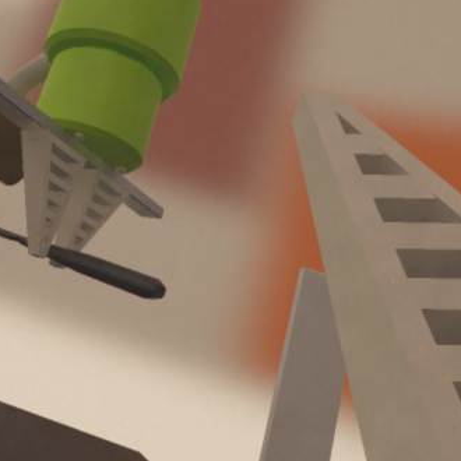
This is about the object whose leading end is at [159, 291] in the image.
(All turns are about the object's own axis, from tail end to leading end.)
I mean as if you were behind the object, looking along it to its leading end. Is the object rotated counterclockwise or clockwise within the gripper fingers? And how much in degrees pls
clockwise, 11°
